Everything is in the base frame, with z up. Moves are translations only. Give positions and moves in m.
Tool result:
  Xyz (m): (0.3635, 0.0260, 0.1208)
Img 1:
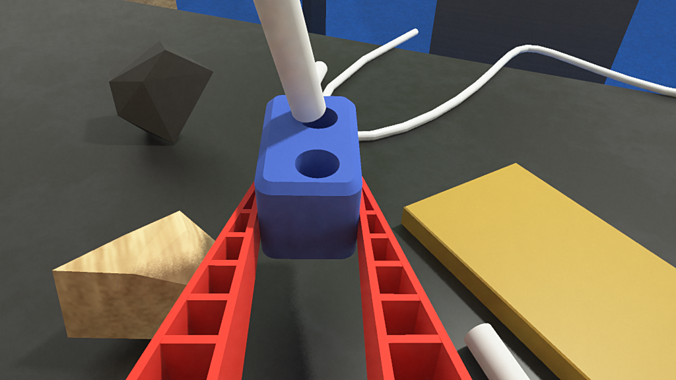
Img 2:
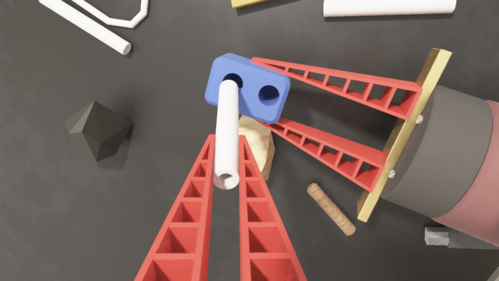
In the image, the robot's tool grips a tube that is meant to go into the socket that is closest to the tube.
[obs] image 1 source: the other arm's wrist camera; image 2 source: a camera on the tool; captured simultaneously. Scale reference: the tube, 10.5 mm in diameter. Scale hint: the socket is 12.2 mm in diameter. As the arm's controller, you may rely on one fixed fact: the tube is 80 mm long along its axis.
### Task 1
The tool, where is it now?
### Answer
(0.3635, 0.0260, 0.1208)
